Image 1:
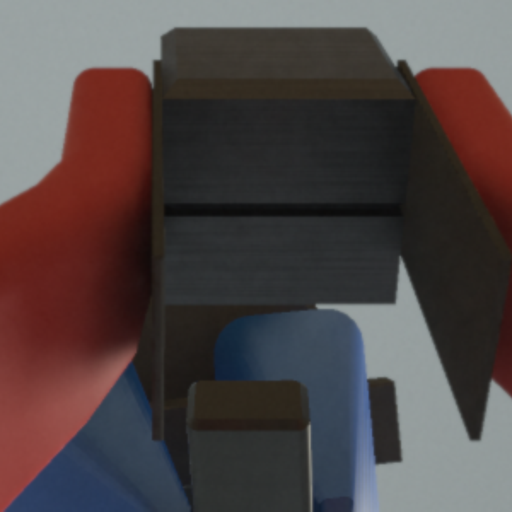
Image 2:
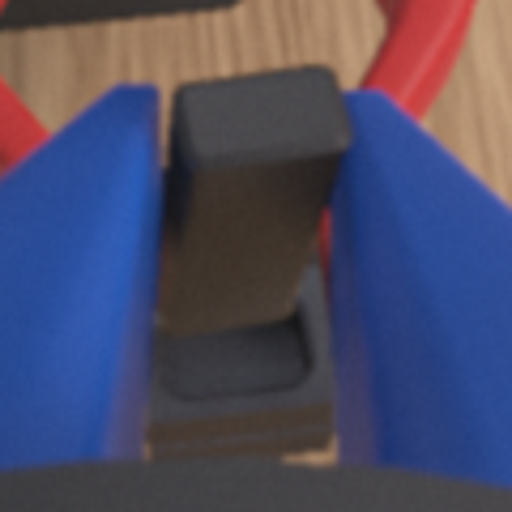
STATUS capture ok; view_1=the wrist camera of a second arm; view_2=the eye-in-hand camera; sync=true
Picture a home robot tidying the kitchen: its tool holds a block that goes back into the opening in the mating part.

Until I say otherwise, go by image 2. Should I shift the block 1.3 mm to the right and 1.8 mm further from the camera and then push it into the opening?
No. Tilt the block's tail end 5° to the left, pivoting on its tip. Turn it 5° clockwise, as seen from its tail end. Then make that move, and push it straight in.
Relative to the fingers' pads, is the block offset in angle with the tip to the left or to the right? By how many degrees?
Left, 5°
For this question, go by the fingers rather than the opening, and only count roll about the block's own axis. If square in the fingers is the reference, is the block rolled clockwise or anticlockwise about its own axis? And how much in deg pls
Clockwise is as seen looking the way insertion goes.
Anticlockwise, 14°
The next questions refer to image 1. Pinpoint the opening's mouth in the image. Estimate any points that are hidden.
(269, 257)
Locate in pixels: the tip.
(247, 399)
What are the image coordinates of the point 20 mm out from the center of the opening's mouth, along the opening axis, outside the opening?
(262, 407)
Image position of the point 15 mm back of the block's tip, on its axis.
(252, 495)
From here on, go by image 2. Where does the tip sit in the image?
(221, 295)
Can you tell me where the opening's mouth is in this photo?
(232, 344)
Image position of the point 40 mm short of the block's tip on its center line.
(259, 128)
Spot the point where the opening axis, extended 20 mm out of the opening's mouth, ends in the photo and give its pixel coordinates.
(233, 280)
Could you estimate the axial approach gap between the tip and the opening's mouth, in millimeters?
20.2 mm
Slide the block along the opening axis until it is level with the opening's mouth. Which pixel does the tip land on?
(221, 358)
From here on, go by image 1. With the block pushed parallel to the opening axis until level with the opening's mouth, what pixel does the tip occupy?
(253, 249)
